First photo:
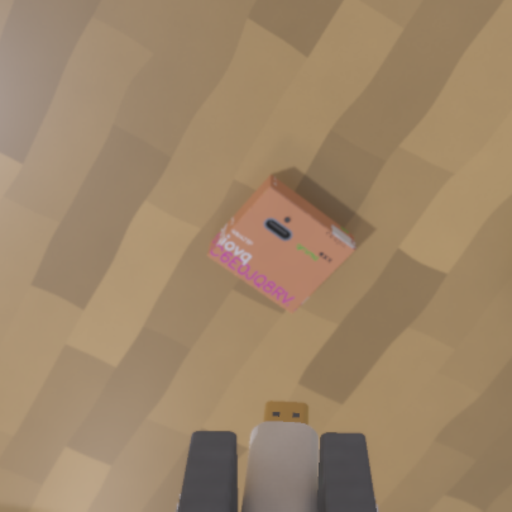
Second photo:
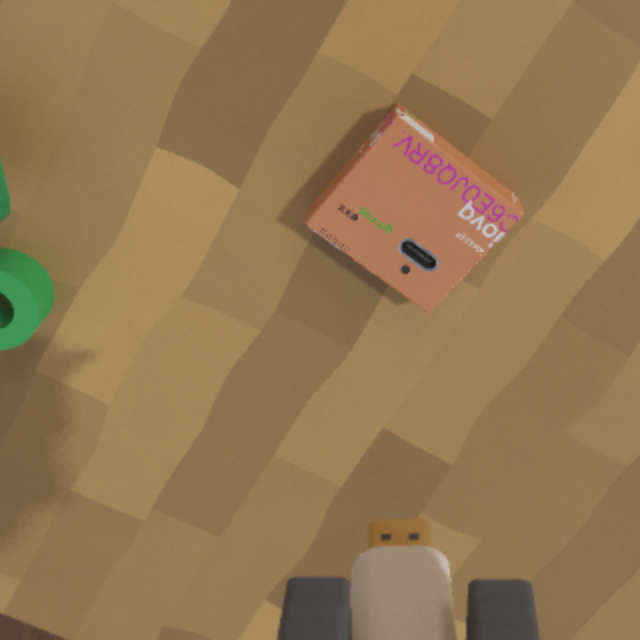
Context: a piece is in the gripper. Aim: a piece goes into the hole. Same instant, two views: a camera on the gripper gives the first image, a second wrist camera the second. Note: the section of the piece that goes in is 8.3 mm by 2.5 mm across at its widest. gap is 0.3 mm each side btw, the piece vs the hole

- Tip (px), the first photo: (286,405)
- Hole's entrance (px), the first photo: (278,229)
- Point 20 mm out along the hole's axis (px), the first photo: (277,266)
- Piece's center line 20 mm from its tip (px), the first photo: (280,506)
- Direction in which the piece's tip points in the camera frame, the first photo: [0.05, -0.35, 0.93]
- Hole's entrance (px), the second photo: (418,255)
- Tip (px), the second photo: (399,524)
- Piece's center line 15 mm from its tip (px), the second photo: (402,623)
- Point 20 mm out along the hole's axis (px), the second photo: (418,303)
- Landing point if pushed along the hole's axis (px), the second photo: (406,268)
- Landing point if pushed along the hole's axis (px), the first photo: (286,219)

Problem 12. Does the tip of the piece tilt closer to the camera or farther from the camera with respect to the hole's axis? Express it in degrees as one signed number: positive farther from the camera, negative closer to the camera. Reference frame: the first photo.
0

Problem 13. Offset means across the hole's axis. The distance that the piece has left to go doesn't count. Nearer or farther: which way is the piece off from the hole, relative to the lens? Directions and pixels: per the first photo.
Nearer

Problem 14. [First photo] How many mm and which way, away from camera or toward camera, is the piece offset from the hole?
3 mm toward the camera.

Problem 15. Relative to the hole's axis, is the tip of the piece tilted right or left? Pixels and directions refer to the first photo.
Right

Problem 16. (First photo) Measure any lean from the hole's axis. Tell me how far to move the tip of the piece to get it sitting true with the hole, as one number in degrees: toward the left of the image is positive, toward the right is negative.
3°

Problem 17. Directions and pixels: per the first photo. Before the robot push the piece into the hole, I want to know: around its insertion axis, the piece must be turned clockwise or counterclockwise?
Clockwise

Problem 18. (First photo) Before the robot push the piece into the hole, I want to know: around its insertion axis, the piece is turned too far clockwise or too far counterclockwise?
Too far counterclockwise

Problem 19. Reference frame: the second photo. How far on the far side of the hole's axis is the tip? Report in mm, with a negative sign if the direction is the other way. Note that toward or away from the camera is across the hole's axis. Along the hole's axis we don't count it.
3

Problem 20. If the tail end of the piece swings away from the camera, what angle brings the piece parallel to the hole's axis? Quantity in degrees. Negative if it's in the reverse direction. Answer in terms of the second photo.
0
